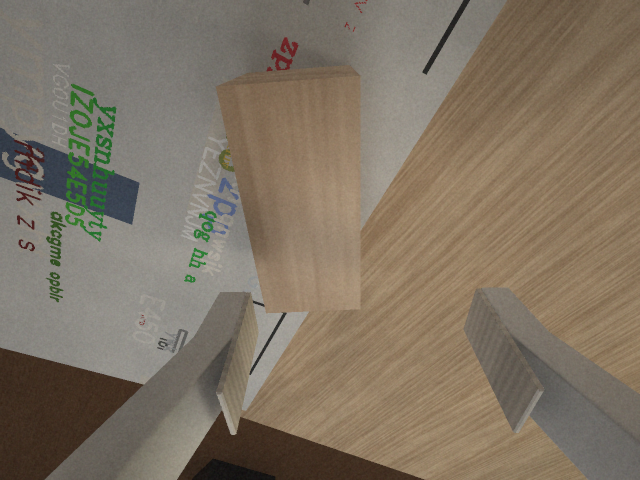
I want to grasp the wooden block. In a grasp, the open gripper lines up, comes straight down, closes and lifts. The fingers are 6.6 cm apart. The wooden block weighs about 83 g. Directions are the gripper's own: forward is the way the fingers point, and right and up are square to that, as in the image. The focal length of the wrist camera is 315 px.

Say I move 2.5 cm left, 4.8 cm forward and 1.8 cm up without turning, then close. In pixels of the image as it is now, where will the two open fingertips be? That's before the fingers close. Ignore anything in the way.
(210, 197) and (370, 193)

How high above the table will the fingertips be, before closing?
1.7 cm

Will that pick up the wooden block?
Yes.
